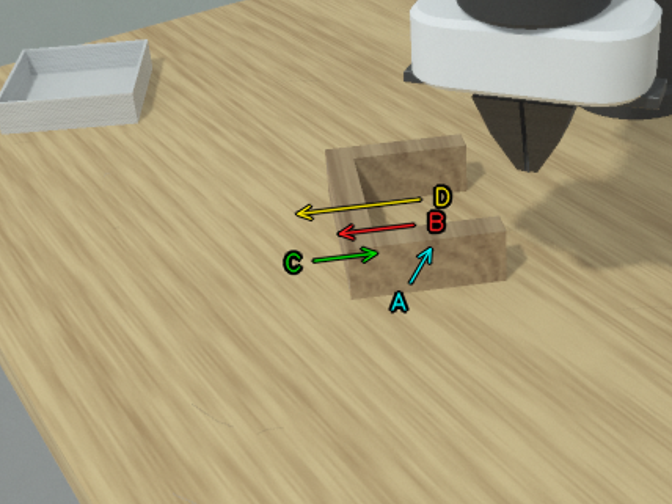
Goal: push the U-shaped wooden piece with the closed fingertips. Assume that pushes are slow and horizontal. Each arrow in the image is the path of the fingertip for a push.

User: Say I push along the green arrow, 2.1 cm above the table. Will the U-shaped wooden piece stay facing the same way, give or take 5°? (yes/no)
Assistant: no

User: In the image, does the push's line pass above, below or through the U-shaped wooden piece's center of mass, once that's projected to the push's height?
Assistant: Below it

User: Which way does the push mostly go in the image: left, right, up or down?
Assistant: right

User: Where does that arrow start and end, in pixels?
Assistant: From (314, 260) to (375, 253)
